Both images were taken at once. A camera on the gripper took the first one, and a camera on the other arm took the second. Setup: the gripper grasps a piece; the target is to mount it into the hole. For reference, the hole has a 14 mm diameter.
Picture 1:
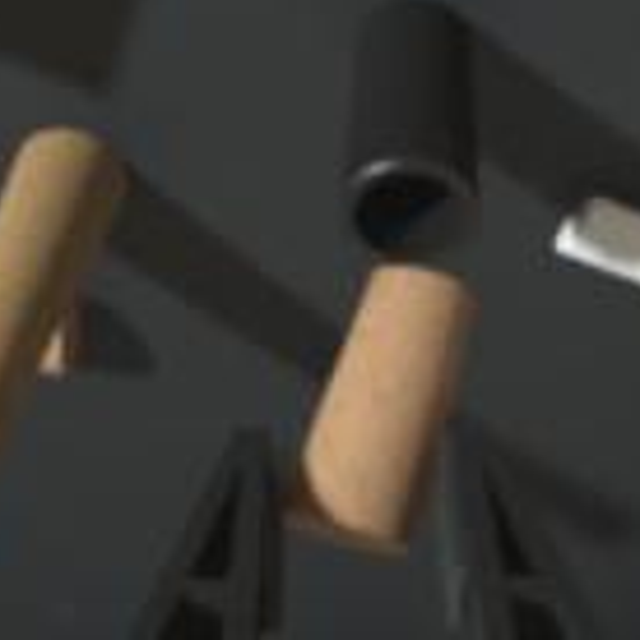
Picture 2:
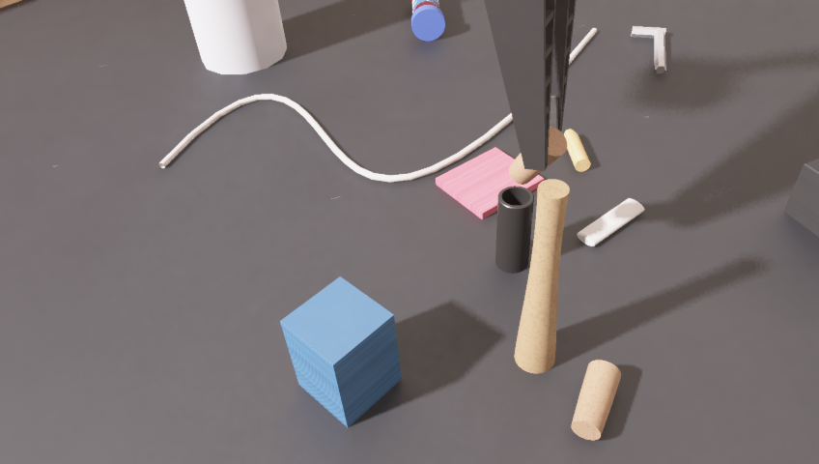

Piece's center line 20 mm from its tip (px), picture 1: (375, 440)
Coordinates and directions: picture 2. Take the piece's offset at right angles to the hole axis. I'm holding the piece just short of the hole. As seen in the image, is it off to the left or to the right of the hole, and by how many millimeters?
To the right, 1 mm
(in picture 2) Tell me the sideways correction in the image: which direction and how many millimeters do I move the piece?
Left, 1 mm
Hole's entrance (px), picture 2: (515, 196)
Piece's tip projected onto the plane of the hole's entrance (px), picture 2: (518, 194)
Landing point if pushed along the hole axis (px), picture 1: (424, 223)
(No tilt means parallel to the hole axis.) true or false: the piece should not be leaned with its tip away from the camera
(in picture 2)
true
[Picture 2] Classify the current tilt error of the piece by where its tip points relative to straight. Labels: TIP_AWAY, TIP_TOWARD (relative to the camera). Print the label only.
TIP_AWAY
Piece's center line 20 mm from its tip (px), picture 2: (539, 153)
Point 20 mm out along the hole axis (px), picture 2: (518, 163)
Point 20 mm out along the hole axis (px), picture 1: (405, 317)
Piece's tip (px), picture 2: (520, 173)
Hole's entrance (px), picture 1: (409, 217)
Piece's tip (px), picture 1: (423, 288)
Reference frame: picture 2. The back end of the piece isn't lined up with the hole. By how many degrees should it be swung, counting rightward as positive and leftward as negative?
-24°
